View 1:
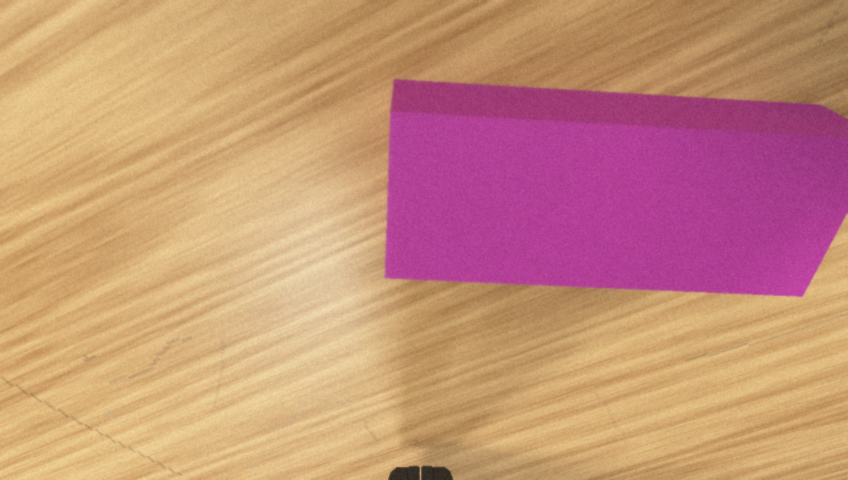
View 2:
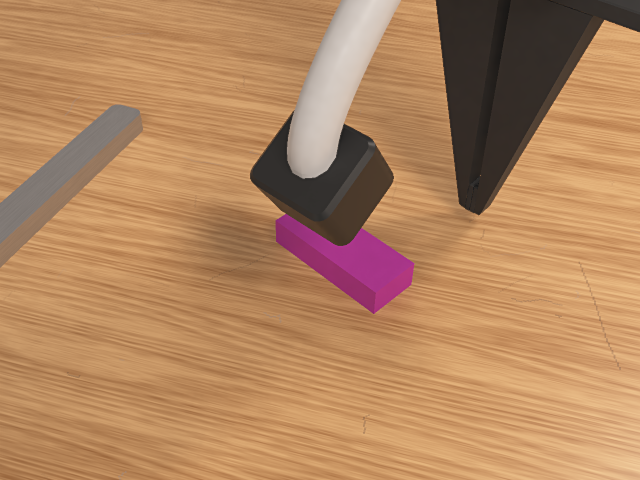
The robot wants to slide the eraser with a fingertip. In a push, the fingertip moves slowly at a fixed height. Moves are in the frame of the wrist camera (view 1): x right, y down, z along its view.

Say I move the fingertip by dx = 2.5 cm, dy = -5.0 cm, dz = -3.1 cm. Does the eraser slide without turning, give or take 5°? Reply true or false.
true
